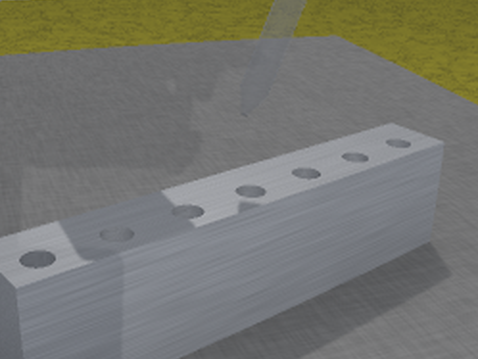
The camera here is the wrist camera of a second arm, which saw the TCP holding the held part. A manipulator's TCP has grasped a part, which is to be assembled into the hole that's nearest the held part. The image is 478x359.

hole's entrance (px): (250, 191)
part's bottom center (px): (244, 114)
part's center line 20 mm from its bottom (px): (266, 60)
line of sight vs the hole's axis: 66.1°
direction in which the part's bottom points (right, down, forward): [-0.36, 0.90, 0.26]
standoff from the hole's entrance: 25.2 mm
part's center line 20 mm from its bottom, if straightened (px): (246, 58)
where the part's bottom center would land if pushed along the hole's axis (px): (241, 182)
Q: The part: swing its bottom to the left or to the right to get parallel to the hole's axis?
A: right
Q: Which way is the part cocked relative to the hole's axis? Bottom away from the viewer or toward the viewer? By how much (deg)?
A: 6.7° toward
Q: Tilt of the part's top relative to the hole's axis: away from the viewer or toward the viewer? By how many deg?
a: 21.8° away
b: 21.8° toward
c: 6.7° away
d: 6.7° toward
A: c
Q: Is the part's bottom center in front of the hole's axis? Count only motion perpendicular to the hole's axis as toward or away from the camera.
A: no
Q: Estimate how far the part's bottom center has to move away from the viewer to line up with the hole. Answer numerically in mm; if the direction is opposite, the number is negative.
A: -7.3
